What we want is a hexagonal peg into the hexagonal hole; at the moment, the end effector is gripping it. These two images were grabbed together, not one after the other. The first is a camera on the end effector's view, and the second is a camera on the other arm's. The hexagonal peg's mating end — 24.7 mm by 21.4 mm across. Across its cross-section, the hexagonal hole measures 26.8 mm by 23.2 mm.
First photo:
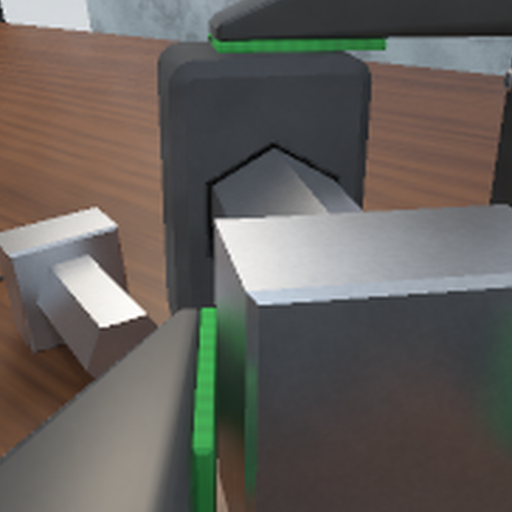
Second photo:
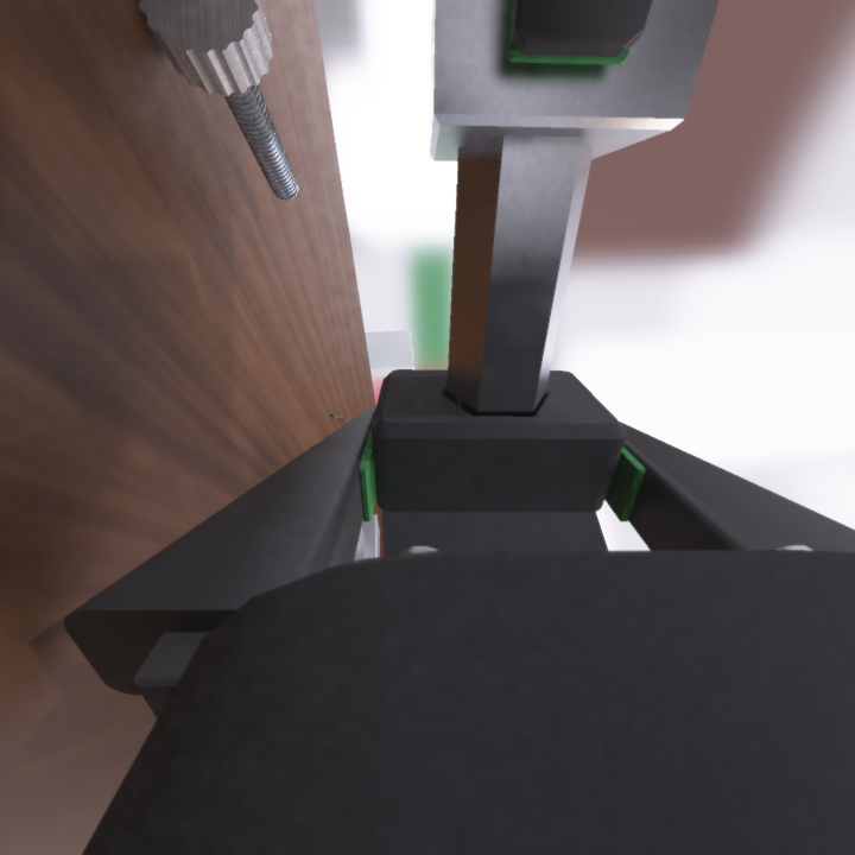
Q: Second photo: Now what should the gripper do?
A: It's lined up and straight, so guide it straight in.
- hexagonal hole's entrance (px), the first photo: [272, 218]
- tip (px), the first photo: [273, 217]
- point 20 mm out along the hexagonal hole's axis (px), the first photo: [299, 260]
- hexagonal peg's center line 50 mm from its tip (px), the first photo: [356, 347]
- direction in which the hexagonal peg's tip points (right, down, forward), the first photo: [-0.17, -0.46, 0.87]
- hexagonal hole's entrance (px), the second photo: [494, 392]
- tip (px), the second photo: [496, 391]
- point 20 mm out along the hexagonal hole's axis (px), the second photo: [504, 310]
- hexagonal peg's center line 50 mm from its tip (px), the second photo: [527, 137]
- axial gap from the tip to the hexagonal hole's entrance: 0.4 mm
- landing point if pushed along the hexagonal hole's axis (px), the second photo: [496, 392]
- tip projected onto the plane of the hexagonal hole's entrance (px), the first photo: [272, 216]
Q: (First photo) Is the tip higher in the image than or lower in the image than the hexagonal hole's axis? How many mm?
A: higher, 0.4 mm
